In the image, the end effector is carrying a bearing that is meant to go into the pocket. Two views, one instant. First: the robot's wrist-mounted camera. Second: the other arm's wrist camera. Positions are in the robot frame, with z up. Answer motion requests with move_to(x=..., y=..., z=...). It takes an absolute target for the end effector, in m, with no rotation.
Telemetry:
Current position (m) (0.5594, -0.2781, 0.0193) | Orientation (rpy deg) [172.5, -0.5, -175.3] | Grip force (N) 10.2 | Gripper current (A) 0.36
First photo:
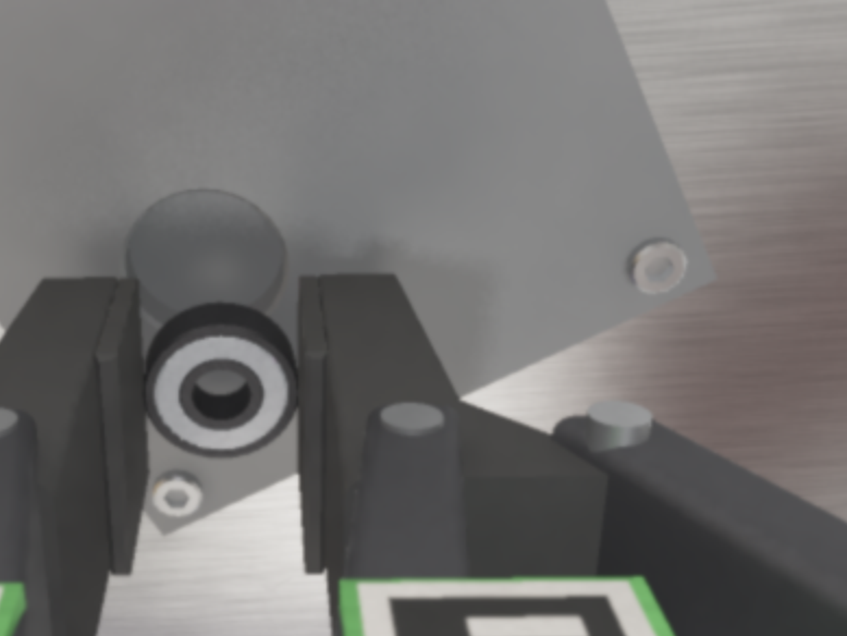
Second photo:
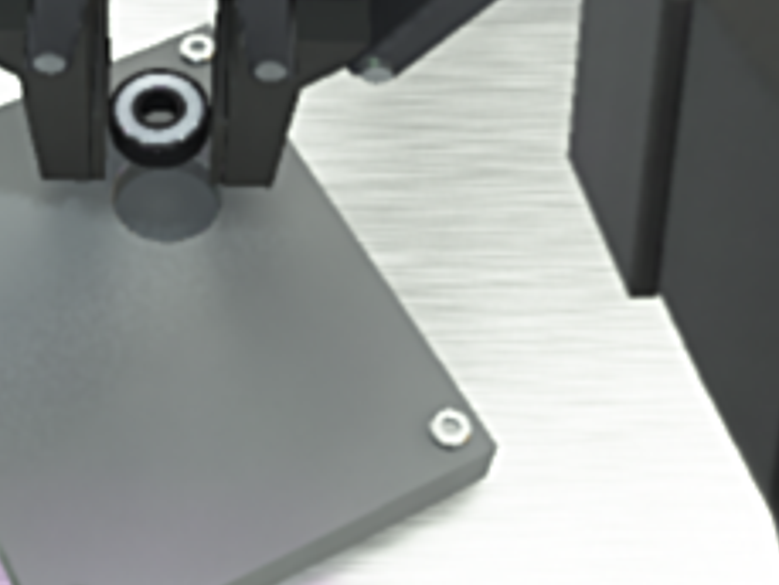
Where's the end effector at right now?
(0.5594, -0.2781, 0.0193)
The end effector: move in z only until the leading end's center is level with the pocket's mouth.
move_to(x=0.5594, y=-0.2781, z=0.0139)
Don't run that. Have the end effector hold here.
move_to(x=0.5594, y=-0.2781, z=0.0193)
